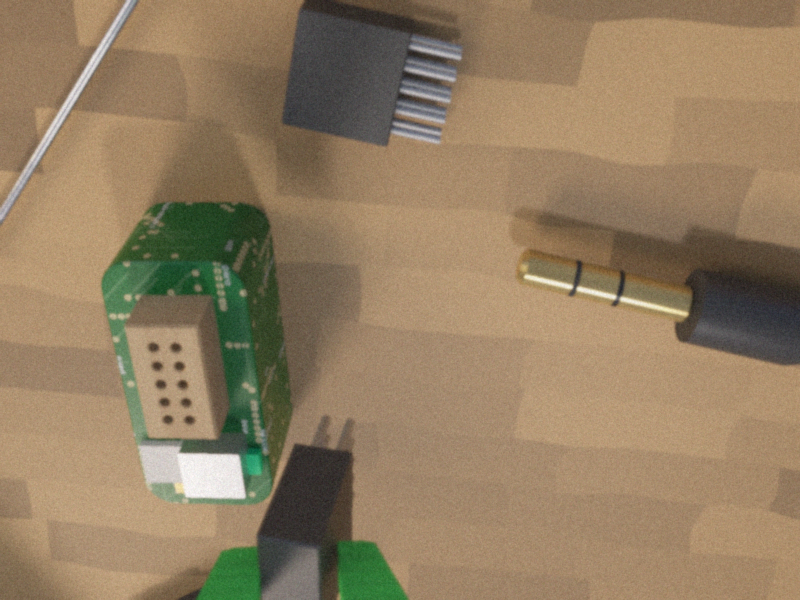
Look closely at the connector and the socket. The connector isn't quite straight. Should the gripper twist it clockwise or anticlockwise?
anticlockwise

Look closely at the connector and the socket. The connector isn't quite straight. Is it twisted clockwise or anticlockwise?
clockwise

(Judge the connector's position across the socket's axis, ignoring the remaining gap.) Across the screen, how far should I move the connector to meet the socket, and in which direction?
27.2 mm to the left

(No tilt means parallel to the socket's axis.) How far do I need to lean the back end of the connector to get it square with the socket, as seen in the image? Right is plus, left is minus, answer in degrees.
5.7°

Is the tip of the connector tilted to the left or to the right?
The tip is tilted to the right.

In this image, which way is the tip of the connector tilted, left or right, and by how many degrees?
Right, 5.7 degrees

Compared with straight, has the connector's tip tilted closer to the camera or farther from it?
Closer to the camera.

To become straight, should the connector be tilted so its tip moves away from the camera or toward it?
It should be tilted so its tip moves away from the camera.

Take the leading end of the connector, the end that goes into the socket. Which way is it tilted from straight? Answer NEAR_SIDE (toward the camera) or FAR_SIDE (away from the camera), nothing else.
NEAR_SIDE
